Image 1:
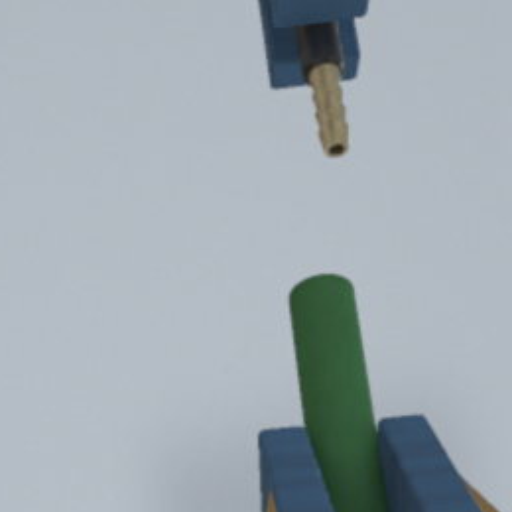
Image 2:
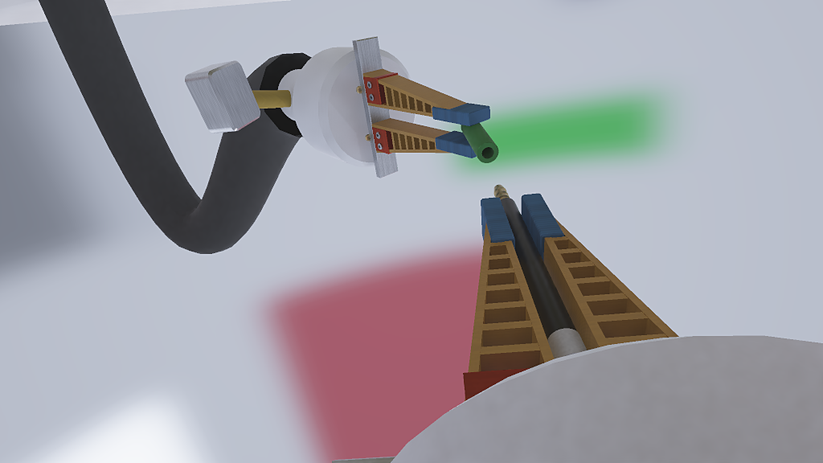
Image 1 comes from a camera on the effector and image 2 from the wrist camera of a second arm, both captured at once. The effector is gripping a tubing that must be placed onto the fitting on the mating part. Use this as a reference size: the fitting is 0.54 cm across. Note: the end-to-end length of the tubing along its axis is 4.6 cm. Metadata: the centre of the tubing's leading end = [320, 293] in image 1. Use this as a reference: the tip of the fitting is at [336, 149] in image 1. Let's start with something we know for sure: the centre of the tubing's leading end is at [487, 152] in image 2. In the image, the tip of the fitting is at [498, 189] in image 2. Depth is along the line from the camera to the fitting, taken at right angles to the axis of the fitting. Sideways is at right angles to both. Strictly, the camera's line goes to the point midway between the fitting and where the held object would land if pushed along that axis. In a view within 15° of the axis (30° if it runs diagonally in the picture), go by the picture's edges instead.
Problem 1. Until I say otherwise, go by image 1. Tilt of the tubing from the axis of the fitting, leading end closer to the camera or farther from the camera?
farther
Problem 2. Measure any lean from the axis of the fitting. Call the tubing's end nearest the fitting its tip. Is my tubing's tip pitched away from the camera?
Yes.
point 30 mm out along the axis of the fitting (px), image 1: [361, 297]
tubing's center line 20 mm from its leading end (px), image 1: [335, 397]
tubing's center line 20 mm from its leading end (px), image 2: [479, 139]
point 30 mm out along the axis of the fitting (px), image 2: [488, 164]
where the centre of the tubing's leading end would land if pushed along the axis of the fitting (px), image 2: [498, 175]
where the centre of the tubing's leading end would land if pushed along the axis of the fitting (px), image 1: [299, 153]
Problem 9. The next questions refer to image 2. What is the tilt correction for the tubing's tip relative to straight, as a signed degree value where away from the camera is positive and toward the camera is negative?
-3°
